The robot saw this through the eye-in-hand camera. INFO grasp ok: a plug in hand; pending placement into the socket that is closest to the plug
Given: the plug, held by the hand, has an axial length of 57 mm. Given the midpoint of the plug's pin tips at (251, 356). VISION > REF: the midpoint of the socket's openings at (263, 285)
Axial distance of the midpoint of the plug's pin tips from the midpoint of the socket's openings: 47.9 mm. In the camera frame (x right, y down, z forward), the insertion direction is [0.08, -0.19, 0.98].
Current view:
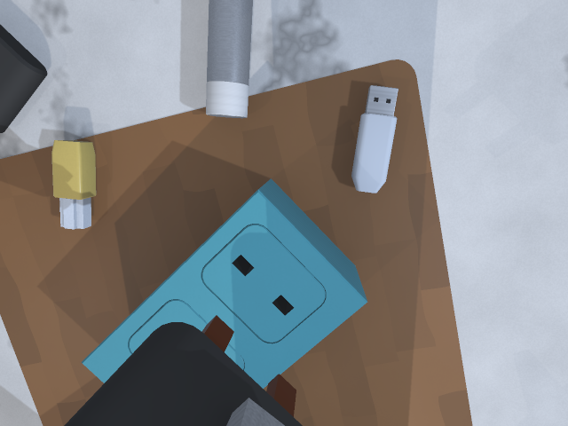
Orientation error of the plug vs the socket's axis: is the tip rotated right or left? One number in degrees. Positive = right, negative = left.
1.8

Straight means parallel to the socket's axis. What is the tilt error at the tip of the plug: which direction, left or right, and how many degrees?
Right, 1.8°

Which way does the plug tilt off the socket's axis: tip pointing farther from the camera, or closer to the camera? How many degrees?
1.2° farther

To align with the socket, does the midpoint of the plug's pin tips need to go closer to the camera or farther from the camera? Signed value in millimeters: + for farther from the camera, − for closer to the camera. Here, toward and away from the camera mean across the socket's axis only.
1.0

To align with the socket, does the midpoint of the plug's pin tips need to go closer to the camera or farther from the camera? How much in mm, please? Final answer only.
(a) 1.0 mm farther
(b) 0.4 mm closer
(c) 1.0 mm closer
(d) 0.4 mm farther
a

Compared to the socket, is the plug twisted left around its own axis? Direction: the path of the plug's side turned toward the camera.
Yes

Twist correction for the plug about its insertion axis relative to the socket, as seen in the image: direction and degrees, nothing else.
clockwise 2.4°
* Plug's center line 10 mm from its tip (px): (243, 380)
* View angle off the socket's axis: 23.2°
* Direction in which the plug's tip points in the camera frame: [0.10, -0.16, 0.98]
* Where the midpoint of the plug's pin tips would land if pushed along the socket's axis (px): (272, 285)
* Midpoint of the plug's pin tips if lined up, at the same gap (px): (238, 356)
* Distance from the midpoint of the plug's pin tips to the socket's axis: 3.5 mm
